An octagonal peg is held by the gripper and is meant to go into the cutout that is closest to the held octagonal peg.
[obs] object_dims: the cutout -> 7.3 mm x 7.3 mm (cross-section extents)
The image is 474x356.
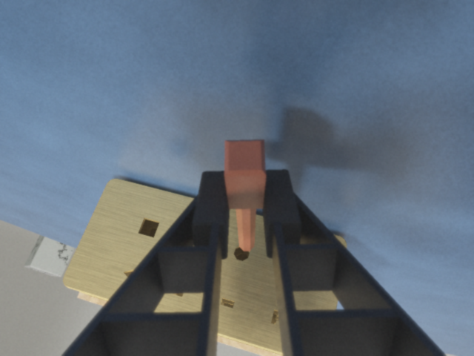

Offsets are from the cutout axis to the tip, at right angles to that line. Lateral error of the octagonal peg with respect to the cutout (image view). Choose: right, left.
Right

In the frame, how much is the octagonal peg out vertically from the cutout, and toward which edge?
1.1 mm, toward the bottom edge

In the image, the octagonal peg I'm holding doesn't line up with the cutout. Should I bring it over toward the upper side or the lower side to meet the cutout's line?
upper

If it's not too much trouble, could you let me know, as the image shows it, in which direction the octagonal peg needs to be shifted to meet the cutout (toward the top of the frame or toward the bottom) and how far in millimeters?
Toward the top of the frame, 1.1 mm
